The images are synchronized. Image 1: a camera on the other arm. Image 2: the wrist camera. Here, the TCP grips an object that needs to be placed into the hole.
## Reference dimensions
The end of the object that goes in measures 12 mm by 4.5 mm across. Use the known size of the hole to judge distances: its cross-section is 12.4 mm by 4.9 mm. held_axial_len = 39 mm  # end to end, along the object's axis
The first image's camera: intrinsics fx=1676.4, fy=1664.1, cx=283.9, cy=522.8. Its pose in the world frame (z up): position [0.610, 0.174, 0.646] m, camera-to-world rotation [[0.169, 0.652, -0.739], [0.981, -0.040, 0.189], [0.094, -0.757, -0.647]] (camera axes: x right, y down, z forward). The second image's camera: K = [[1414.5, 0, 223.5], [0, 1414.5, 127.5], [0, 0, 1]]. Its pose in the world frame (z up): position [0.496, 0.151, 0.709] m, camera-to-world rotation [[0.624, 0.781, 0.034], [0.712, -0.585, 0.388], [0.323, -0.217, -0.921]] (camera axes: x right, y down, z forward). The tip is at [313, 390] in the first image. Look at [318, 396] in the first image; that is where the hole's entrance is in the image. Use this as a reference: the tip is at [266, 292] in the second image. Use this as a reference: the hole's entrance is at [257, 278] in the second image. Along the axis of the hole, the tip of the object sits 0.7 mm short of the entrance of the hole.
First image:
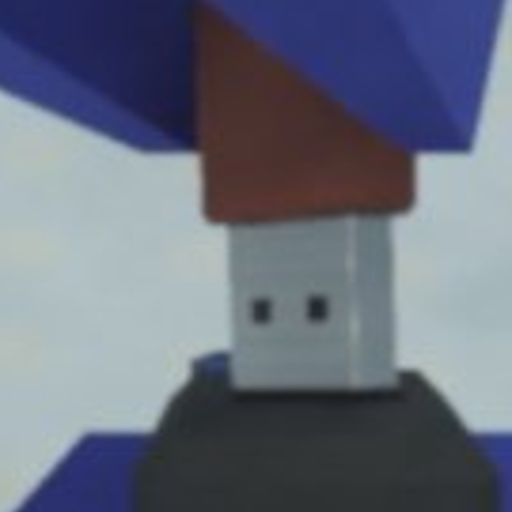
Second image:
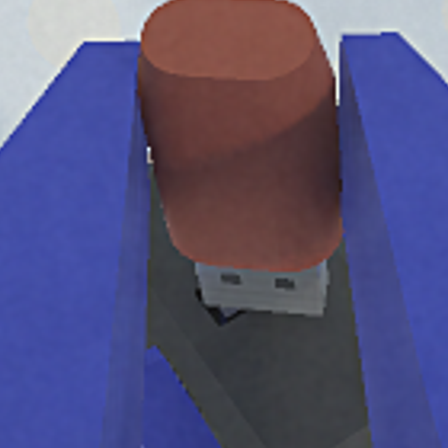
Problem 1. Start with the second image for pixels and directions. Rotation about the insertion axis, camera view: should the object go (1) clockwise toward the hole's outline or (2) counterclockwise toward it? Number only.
2
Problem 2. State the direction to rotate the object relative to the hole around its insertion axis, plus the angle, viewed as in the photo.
counterclockwise, 43°
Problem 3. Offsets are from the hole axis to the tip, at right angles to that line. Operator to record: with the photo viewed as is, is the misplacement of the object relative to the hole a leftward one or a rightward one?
Rightward
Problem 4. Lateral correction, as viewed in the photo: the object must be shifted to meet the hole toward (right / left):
Left
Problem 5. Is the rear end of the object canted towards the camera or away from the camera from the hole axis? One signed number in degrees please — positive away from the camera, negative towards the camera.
+3
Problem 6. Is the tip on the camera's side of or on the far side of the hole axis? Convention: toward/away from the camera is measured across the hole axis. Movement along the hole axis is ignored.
Camera's side
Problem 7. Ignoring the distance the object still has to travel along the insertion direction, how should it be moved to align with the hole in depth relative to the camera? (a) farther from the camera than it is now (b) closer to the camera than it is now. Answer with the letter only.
a
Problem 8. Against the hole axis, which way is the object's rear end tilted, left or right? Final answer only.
Left
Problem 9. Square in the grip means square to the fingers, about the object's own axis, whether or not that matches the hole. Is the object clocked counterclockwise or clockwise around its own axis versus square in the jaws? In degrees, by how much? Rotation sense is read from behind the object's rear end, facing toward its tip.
Clockwise, 11°
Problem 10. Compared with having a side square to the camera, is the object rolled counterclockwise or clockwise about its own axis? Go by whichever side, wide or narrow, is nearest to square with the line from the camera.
Clockwise
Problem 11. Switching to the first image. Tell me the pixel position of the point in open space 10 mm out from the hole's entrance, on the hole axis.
[318, 256]
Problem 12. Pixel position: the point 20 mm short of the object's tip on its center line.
[303, 103]
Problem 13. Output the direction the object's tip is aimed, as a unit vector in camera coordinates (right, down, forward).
[0.04, 0.99, 0.12]
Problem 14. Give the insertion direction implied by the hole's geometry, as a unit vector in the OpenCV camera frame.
[0.00, 0.98, 0.21]
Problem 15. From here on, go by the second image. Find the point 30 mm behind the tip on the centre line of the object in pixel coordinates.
[237, 104]
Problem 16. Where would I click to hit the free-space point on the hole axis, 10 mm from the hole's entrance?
[257, 227]
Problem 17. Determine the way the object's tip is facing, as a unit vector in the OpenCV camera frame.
[0.10, 0.61, 0.78]
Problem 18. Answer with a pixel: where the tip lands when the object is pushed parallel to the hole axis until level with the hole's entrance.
[266, 295]
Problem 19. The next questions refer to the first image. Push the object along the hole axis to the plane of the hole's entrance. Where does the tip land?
[313, 400]
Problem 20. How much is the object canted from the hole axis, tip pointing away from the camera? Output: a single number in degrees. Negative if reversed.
-5
